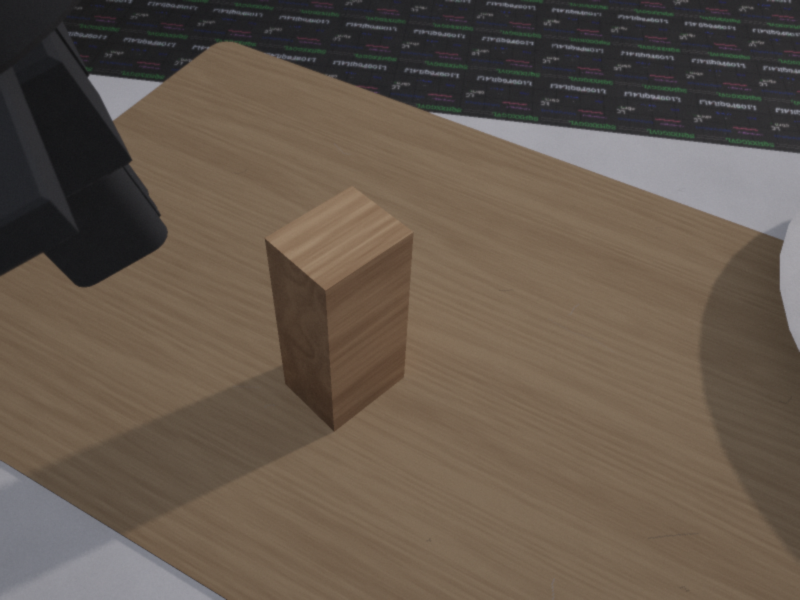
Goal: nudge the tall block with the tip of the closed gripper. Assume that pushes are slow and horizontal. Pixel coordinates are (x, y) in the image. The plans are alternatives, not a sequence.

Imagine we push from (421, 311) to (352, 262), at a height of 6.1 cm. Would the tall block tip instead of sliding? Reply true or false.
true

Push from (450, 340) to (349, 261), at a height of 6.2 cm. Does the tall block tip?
Yes.

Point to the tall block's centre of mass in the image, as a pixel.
(342, 315)
